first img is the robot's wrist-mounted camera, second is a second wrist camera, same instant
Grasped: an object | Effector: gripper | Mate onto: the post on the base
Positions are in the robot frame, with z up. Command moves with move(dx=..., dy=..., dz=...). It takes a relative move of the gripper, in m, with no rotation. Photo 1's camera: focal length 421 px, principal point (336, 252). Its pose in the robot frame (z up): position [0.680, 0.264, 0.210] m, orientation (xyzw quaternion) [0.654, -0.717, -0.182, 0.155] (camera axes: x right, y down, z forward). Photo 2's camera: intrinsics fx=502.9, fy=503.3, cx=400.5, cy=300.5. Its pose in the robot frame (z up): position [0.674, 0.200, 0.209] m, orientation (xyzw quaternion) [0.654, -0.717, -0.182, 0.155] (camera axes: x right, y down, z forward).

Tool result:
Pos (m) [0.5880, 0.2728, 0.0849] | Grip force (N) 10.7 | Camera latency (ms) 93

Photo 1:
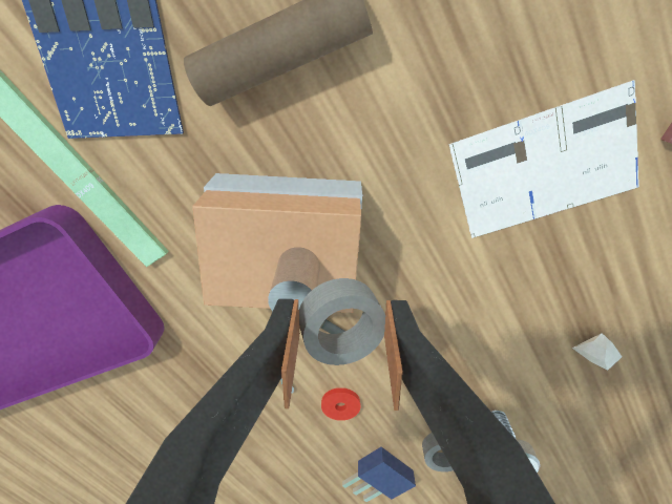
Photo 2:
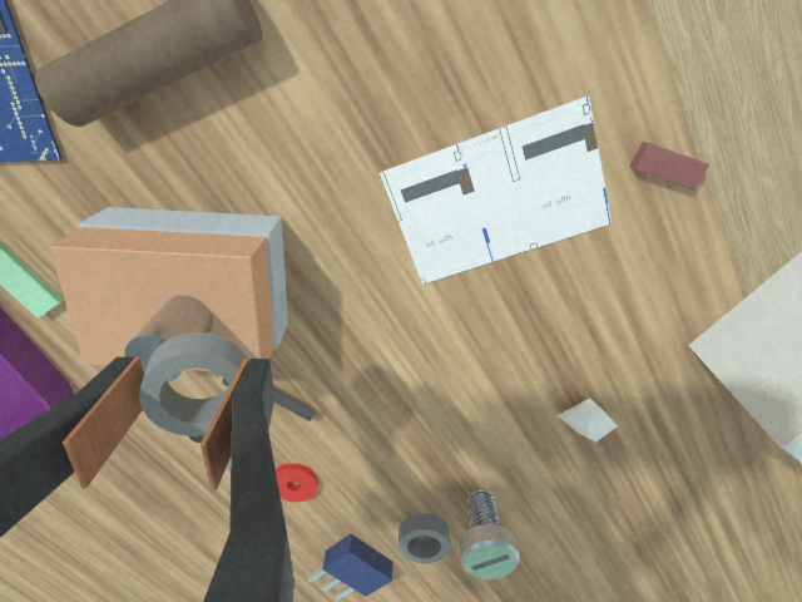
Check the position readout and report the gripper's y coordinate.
0.2728 m

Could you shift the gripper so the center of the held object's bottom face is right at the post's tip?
move(dx=0.0017, dy=0.0180, dz=-0.0072)

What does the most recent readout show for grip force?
10.7 N

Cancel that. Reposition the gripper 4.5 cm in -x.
move(dx=-0.0450, dy=0.0000, dz=0.0000)
